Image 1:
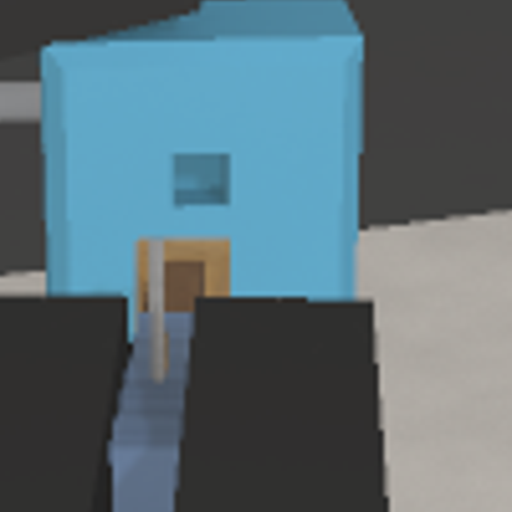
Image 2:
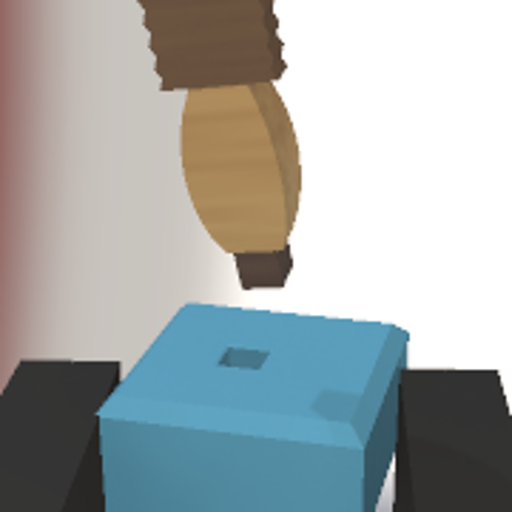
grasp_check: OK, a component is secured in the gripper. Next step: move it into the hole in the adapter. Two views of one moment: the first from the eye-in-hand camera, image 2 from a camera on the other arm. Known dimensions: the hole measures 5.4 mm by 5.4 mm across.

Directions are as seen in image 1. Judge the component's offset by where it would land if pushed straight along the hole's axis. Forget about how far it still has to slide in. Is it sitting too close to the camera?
No
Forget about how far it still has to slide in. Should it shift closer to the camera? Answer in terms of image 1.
Yes
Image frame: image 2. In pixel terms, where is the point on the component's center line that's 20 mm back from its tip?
(233, 122)
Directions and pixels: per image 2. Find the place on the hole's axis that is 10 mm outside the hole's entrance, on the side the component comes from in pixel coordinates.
(241, 284)
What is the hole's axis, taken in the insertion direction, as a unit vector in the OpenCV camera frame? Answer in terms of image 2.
[-0.01, 0.89, 0.46]
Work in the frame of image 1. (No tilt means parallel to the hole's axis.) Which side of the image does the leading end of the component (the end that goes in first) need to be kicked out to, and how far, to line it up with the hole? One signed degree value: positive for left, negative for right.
5°
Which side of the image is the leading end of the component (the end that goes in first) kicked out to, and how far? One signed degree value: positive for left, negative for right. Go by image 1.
-5°
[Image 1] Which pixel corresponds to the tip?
(190, 264)
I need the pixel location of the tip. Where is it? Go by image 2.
(268, 278)
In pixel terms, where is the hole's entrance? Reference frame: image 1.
(200, 181)
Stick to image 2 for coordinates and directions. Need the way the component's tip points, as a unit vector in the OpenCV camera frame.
[0.16, 0.83, 0.53]
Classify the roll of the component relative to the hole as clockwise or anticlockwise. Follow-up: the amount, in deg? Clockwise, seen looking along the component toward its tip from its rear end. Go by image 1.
0 degrees
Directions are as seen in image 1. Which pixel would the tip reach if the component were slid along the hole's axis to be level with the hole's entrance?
(180, 218)
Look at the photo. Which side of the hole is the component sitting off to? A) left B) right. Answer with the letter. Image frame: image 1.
A
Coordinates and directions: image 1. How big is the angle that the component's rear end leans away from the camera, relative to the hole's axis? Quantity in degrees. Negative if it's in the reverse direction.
-10
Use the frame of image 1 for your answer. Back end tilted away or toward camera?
toward
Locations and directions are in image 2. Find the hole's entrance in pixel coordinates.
(243, 357)
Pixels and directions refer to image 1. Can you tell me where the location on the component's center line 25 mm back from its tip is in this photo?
(178, 337)
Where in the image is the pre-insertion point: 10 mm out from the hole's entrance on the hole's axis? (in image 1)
(209, 218)
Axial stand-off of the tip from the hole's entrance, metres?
0.0120 m
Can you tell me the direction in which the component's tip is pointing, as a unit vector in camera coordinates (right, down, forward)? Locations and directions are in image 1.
[-0.01, -0.26, 0.96]
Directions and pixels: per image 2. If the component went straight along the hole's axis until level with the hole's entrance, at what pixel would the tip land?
(269, 367)
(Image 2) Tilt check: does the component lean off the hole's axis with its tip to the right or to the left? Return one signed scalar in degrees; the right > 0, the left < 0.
10
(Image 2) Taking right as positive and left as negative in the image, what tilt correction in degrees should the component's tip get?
-10°
